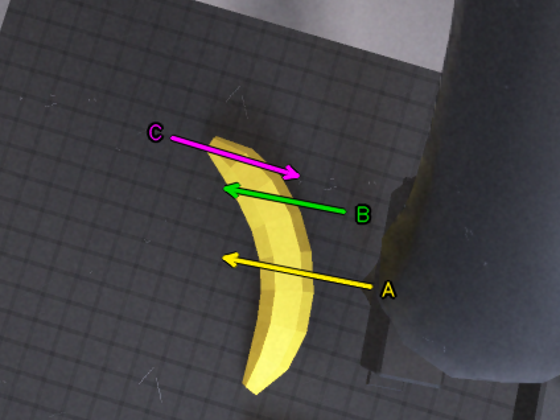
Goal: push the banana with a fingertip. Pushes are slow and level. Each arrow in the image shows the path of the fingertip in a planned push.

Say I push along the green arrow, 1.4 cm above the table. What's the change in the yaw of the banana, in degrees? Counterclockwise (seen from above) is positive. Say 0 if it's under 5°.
26
